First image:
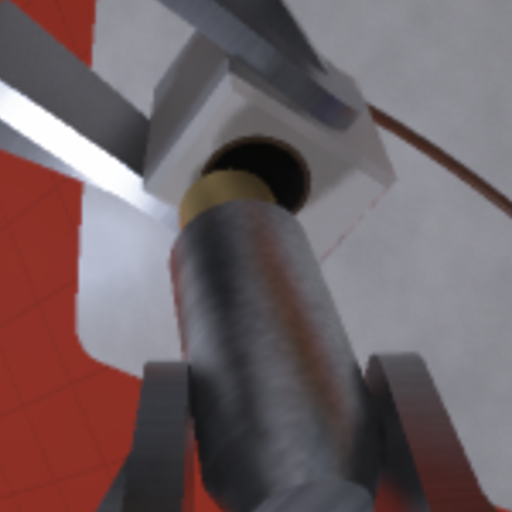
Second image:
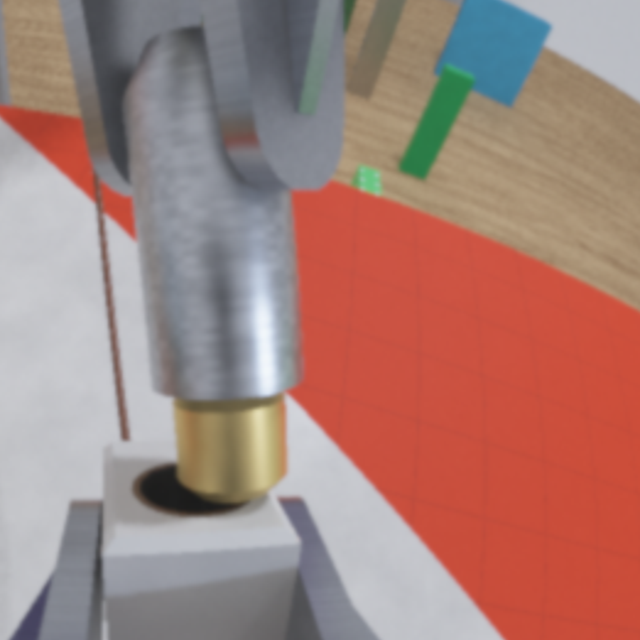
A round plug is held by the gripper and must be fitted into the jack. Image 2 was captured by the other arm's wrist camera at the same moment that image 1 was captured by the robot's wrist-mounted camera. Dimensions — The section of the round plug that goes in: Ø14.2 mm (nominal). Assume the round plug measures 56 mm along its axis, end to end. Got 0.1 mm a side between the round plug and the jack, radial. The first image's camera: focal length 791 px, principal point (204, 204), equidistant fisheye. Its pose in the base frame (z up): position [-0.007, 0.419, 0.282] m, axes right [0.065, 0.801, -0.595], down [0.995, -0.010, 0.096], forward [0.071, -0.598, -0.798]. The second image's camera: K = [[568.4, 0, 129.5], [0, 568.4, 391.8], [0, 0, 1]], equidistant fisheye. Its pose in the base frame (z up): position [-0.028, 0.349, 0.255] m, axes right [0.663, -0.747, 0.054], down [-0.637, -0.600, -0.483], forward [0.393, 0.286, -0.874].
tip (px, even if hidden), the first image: (224, 204)
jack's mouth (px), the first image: (255, 185)
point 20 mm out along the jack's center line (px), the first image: (264, 267)
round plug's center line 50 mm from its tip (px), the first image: (297, 472)
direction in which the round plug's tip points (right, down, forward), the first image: [-0.12, -0.52, 0.84]
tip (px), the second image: (233, 486)
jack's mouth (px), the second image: (193, 486)
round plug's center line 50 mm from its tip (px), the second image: (199, 89)
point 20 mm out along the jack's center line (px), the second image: (196, 337)
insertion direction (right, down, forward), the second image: [0.02, 0.95, 0.30]
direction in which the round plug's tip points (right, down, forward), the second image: [0.10, 0.97, 0.21]
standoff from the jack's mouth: 1 mm
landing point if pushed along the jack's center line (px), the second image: (233, 492)
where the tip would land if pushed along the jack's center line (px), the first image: (224, 202)
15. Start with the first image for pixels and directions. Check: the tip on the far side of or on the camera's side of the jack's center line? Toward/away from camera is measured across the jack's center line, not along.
far side
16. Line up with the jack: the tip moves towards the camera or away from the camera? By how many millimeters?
towards, 3 mm
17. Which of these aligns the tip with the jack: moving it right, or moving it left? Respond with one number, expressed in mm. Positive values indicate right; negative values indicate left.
5
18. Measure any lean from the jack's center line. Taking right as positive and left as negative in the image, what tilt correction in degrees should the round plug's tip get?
7°
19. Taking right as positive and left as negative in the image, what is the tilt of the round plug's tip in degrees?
-7°
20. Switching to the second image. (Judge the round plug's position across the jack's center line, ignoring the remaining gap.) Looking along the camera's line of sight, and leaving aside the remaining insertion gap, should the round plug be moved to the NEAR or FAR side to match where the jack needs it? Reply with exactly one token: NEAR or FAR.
FAR
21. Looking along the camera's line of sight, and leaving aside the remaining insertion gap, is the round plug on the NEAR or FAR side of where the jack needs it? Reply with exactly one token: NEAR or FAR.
NEAR
